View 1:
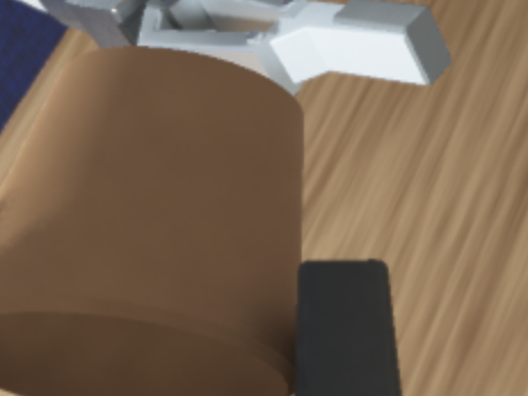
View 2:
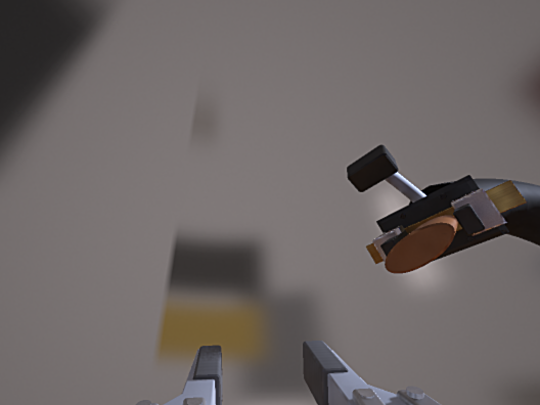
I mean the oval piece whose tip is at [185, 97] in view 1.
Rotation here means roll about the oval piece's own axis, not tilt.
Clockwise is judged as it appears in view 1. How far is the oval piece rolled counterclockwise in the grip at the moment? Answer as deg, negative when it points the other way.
-12

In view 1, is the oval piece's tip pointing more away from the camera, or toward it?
away

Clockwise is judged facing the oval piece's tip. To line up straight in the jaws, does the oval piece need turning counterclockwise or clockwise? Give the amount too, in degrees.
clockwise, 12°
